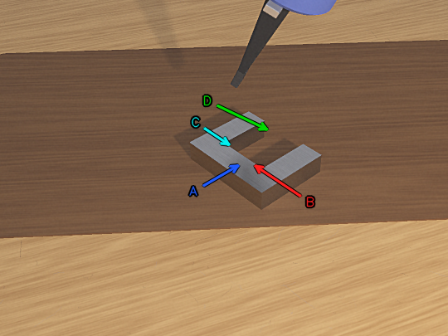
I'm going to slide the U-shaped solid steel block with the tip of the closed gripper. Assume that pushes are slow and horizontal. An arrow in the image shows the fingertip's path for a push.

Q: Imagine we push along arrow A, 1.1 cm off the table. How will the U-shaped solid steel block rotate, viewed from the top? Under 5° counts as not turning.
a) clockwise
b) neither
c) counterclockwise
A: b
